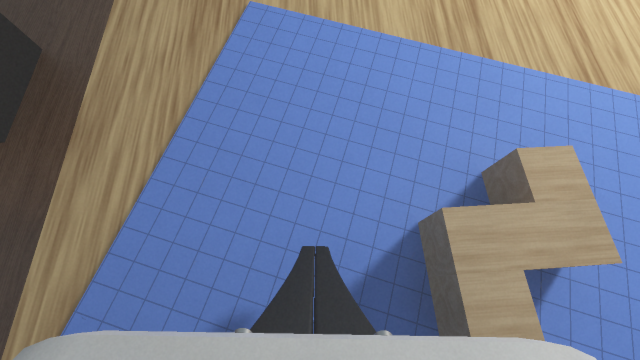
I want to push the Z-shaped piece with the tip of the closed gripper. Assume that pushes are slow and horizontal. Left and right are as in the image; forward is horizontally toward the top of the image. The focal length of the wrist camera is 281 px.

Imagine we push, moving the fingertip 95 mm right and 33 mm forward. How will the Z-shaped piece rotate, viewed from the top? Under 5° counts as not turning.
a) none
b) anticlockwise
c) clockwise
c

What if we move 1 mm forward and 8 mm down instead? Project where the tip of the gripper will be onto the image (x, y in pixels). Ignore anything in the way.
(315, 249)

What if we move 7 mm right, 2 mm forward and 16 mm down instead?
(328, 249)
